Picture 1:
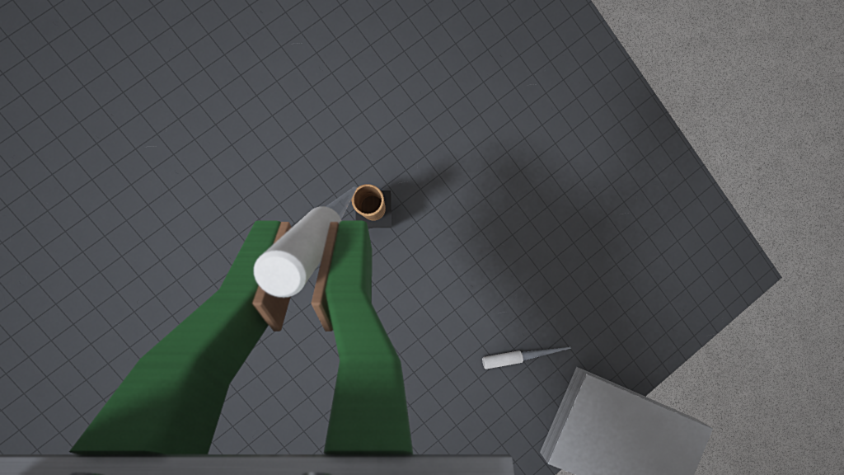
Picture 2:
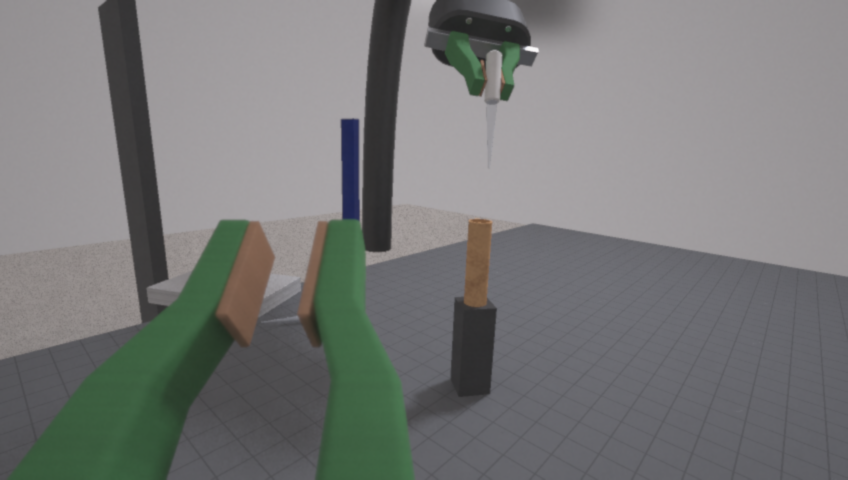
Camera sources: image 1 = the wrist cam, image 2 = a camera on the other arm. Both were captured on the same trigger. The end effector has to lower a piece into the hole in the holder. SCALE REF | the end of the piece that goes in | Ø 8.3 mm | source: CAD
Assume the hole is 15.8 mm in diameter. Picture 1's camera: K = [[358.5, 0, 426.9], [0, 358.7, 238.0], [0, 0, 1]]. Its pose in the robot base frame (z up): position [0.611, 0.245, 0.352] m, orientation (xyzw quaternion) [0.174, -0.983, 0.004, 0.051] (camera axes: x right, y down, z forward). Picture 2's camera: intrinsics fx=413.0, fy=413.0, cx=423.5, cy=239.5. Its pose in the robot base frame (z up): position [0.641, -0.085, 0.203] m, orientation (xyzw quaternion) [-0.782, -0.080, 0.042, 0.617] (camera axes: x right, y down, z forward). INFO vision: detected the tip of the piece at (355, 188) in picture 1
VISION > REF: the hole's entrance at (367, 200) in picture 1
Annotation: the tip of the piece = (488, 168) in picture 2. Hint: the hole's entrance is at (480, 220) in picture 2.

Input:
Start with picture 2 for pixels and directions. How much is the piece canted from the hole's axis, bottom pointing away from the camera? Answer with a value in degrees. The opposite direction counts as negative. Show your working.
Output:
If it were straight, the piece would be seen about 87° from end-on
It's seen about 107° from end-on
Its tail end leans 107 - 87 = 20° away from the camera, so its bottom points toward the camera
Answer: -20
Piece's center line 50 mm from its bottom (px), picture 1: (326, 221)
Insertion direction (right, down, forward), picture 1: [-0.10, -0.01, 0.99]
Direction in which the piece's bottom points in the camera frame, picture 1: [0.00, -0.35, 0.94]
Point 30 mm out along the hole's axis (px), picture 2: (482, 181)
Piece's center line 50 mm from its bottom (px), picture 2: (491, 104)
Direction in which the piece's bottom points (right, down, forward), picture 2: [-0.07, 0.99, -0.12]
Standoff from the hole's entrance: 40.2 mm
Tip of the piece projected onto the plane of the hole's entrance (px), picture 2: (485, 221)
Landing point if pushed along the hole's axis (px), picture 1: (361, 197)
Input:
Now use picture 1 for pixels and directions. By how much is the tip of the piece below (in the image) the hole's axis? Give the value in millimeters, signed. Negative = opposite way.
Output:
-1.6
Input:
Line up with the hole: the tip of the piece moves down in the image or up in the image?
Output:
Down
